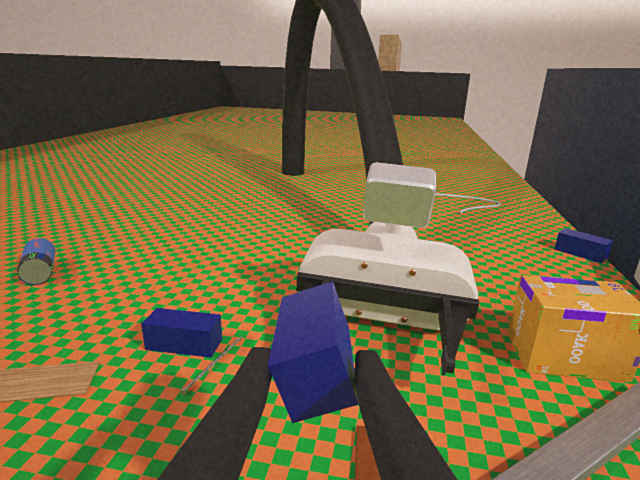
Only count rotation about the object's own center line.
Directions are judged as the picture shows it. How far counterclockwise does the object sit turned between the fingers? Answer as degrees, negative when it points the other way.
20
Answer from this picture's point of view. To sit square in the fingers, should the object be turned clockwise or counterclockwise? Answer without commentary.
Clockwise
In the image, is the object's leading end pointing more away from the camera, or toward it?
Away
